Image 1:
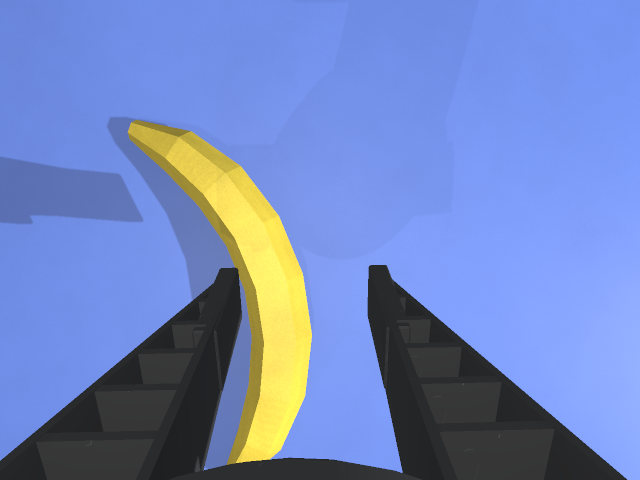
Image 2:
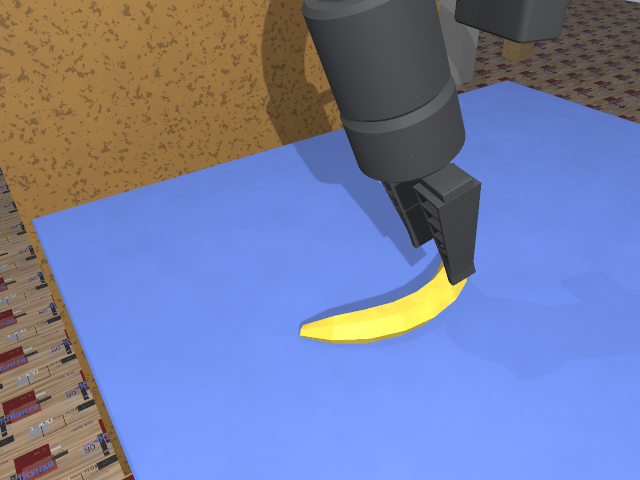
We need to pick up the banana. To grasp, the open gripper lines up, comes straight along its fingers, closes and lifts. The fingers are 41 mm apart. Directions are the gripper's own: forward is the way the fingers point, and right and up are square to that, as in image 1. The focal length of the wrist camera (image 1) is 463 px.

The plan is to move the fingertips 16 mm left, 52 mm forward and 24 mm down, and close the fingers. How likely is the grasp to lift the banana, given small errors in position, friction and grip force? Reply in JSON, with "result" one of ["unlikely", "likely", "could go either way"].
{"result": "could go either way"}
